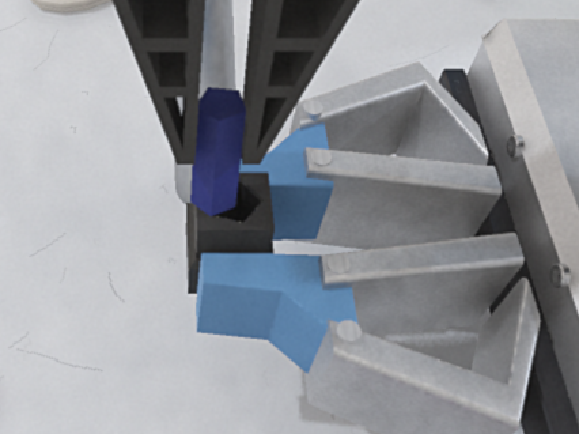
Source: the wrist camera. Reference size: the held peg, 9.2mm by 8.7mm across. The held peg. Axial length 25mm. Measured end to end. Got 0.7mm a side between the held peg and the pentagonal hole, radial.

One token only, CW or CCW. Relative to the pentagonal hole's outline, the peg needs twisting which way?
CCW
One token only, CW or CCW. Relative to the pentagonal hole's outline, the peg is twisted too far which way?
CW
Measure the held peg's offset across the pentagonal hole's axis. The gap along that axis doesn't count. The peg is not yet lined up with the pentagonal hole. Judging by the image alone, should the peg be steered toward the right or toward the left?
Toward the right
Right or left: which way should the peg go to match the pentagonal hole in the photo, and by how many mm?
Right, 4.2 mm
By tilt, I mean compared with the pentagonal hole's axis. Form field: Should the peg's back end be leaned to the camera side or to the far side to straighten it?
The back end should be leaned 4.2° to the camera side.
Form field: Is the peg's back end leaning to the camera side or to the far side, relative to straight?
The back end leans 4.2° to the far side.
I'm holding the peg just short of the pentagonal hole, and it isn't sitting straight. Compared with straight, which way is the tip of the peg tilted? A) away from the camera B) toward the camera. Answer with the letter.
B
